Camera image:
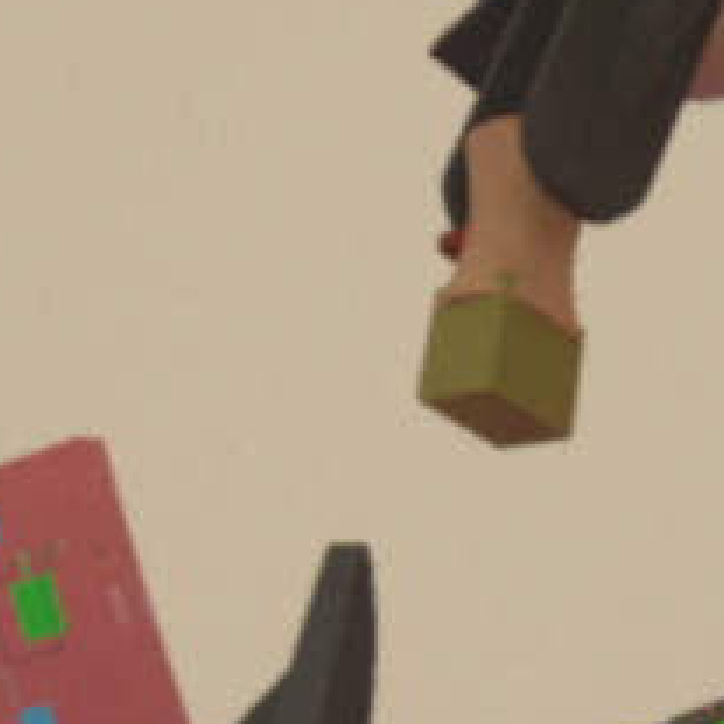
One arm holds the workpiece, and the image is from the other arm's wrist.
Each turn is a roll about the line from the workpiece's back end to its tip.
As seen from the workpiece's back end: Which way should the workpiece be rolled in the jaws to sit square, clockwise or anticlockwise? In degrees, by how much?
clockwise, 17°

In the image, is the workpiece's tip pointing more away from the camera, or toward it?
toward
